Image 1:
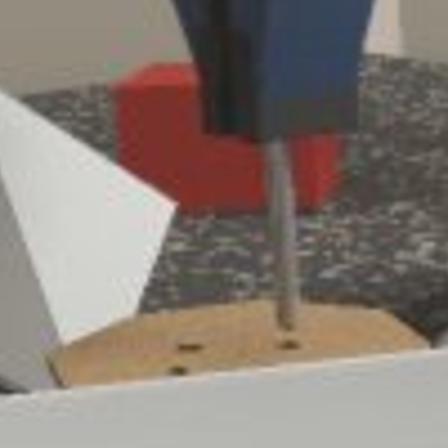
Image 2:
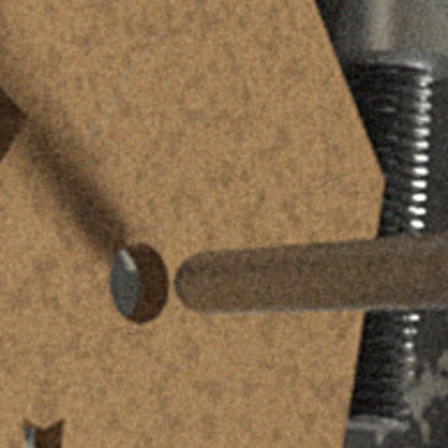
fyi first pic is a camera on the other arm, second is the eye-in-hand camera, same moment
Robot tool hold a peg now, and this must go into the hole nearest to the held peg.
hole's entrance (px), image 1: (285, 345)
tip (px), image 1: (288, 330)
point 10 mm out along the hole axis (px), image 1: (281, 289)
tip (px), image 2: (182, 284)
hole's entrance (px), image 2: (139, 282)
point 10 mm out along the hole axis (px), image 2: (272, 275)
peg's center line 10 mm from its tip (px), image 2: (322, 276)
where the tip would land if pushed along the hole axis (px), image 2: (148, 286)
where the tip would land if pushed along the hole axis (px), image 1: (289, 345)

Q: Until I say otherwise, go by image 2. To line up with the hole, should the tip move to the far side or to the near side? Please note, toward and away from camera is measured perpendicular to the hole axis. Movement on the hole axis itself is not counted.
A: near side

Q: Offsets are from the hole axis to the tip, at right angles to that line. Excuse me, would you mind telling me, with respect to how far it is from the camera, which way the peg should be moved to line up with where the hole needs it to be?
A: Nearer the camera

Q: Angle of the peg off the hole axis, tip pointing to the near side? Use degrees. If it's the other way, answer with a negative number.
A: 0

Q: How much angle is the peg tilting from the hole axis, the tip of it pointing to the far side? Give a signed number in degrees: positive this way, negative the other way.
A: 0

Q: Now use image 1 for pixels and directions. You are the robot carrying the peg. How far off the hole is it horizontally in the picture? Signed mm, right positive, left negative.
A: +0.8 mm

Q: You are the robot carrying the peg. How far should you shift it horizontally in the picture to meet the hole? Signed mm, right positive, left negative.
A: -0.8 mm

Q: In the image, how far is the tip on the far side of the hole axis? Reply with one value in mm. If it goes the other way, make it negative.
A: 0.2
